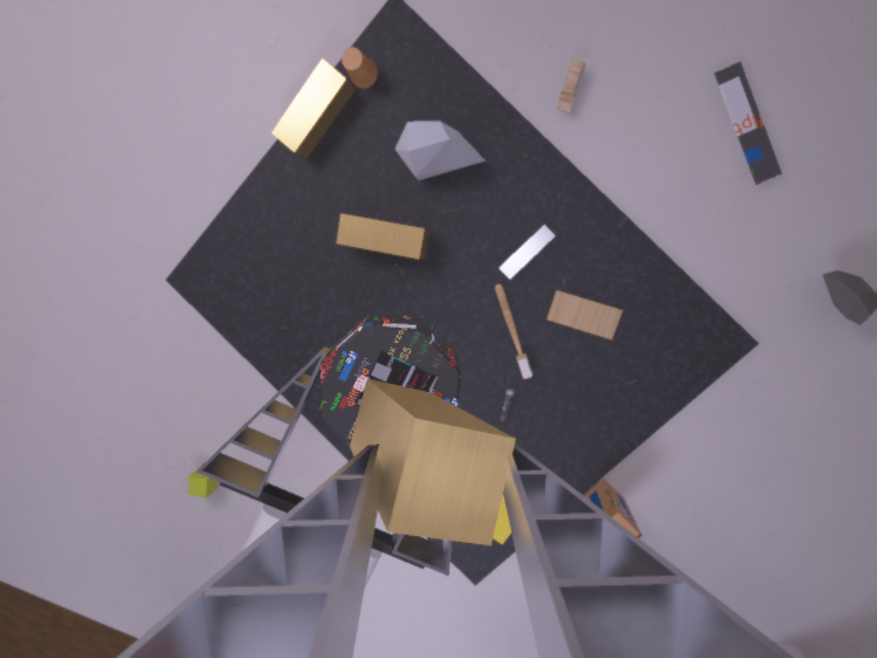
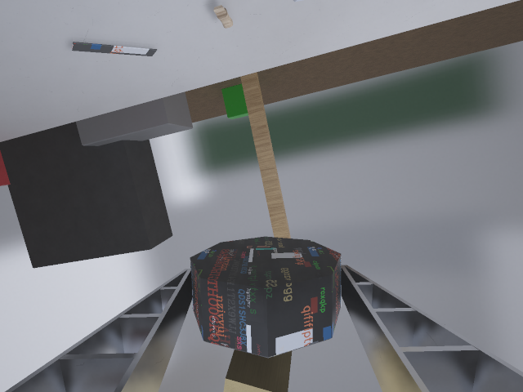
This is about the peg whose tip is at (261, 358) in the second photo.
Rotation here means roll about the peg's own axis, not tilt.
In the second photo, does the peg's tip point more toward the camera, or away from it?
Toward

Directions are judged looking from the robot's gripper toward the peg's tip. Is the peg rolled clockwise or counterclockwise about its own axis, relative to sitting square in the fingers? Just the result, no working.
Clockwise
